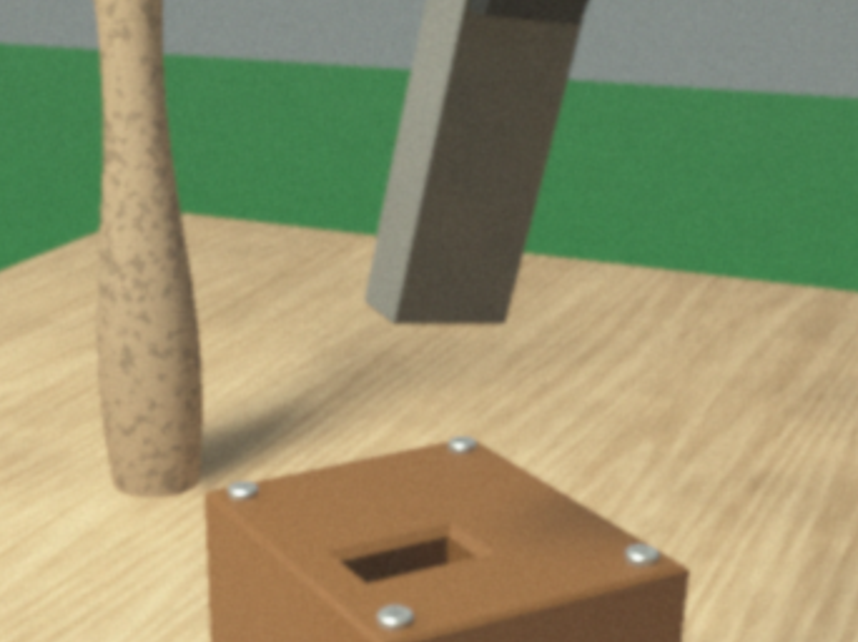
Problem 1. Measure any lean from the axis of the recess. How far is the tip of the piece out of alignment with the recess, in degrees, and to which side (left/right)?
11 degrees, left
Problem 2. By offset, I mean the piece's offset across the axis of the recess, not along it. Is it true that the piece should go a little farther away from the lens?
Yes
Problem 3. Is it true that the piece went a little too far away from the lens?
No
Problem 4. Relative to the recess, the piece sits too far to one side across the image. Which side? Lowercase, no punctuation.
right
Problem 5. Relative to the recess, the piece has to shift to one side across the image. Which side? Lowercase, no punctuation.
left
